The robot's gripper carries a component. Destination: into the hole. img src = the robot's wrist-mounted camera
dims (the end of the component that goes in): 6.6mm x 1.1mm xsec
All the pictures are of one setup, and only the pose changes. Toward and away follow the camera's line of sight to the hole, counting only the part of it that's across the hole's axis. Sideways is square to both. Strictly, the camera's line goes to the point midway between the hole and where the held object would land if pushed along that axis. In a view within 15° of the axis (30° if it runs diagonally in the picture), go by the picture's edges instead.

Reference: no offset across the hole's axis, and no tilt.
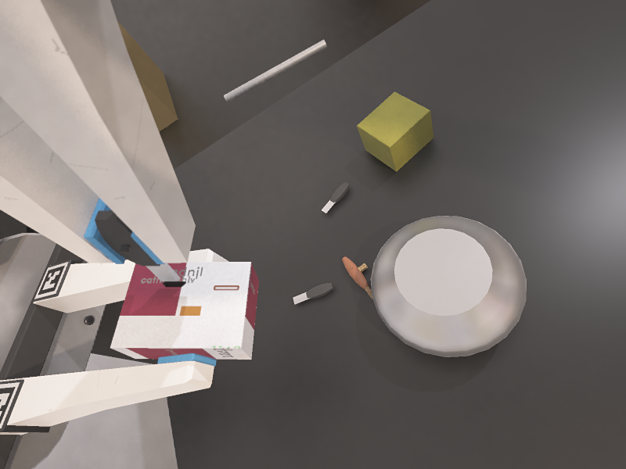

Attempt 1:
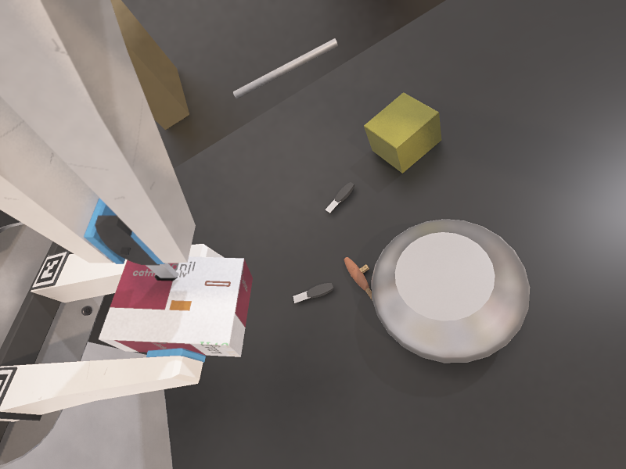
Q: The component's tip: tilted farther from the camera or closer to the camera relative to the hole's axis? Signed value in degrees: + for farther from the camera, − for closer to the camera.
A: 4
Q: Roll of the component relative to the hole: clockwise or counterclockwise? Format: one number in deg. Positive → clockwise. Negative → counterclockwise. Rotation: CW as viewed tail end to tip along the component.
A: -2
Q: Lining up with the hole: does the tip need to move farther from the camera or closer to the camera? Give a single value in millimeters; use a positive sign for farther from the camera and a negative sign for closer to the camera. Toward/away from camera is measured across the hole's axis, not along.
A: 1
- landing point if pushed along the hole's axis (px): (170, 278)
